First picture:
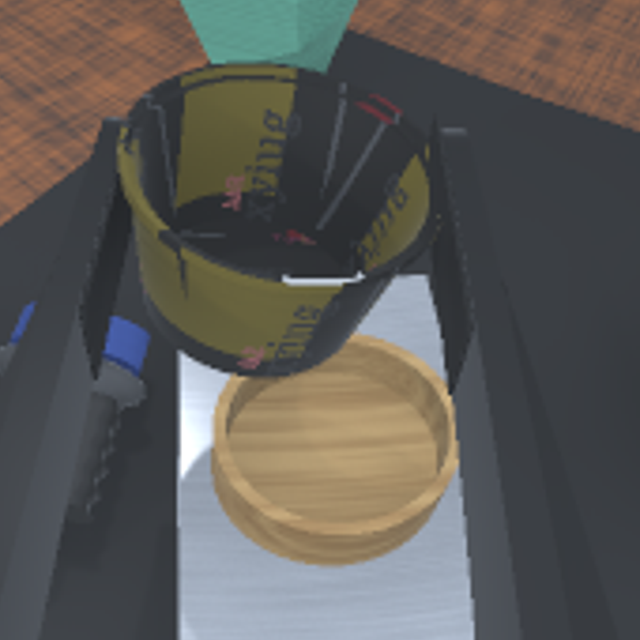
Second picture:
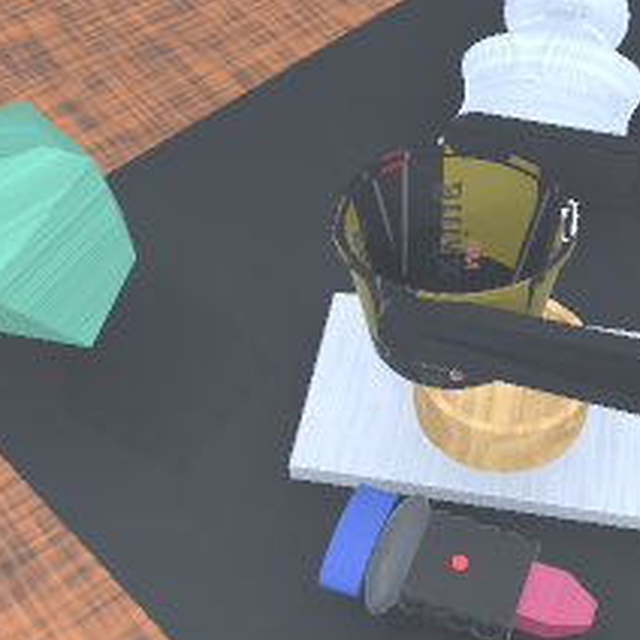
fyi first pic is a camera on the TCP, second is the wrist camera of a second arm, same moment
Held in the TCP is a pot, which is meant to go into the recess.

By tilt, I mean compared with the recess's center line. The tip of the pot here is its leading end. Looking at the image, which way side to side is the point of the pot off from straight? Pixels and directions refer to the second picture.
Right
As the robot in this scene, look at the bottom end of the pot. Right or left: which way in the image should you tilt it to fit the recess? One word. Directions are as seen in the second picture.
left
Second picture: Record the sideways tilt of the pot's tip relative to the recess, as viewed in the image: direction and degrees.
Right, 2°
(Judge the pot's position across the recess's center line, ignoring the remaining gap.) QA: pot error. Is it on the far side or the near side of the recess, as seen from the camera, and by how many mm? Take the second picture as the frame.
Near side, 16.0 mm
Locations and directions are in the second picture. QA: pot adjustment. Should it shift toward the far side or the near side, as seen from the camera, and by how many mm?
Far side, 16.0 mm
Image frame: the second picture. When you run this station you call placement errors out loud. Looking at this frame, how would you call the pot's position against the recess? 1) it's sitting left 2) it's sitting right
1
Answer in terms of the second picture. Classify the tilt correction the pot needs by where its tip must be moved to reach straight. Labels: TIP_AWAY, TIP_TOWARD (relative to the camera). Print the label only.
TIP_AWAY
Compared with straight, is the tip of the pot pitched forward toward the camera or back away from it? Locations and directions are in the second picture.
The tip is pitched forward toward the camera.
